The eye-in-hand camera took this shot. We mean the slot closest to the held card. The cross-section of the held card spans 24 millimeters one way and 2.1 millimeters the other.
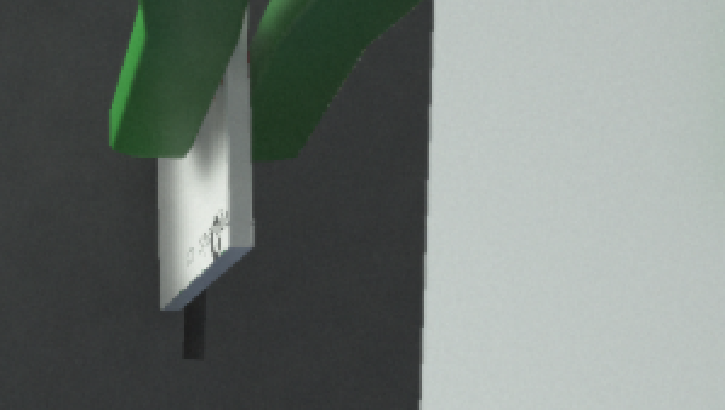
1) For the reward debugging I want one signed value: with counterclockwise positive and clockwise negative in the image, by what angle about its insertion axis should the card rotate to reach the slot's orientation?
-3°
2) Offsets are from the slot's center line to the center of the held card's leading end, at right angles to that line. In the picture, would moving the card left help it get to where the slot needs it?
No
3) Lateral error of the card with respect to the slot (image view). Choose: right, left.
Left
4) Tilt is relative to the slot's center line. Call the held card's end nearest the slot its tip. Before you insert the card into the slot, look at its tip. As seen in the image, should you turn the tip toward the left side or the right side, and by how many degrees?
The left side, 2 degrees
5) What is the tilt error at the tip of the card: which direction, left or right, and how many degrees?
Right, 2°
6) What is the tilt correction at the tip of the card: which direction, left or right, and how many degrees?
Left, 2°
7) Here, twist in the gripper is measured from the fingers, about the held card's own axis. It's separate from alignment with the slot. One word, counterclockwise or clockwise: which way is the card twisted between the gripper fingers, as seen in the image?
counterclockwise
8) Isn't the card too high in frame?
Yes
